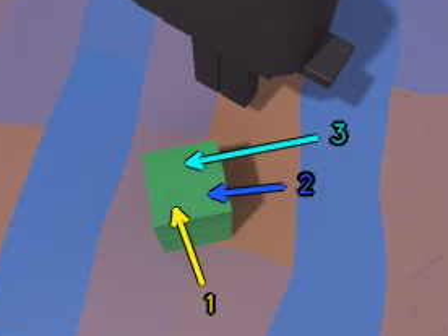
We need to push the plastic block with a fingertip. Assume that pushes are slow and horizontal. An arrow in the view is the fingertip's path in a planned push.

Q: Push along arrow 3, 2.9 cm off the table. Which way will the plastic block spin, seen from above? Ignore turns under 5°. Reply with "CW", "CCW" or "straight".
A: CCW
